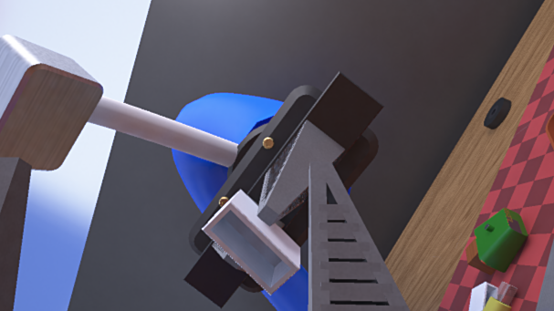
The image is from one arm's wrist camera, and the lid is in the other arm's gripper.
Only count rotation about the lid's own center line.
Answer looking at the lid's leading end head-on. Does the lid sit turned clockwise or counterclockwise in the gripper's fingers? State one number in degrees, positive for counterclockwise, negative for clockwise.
-8
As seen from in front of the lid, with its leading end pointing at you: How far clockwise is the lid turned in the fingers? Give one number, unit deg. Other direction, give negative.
8
